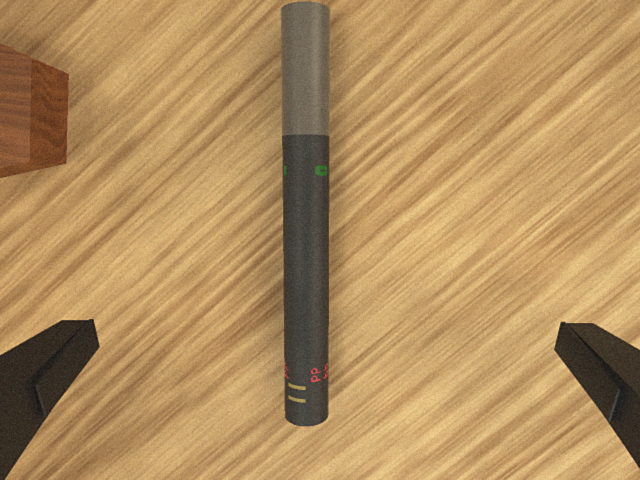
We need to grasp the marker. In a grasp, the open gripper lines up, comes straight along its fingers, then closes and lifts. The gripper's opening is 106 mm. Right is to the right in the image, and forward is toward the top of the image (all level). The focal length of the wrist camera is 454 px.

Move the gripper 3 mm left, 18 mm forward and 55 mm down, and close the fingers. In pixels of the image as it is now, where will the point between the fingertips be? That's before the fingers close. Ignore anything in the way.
[316, 228]

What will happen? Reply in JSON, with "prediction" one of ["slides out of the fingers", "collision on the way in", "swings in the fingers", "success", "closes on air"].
{"prediction": "success"}
